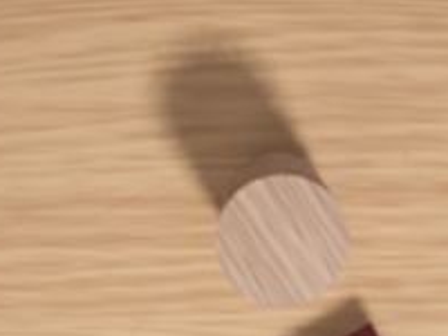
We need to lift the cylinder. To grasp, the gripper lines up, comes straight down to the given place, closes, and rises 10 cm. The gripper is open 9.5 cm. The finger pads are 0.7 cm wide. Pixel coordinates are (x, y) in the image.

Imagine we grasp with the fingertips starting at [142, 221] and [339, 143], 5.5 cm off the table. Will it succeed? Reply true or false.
false
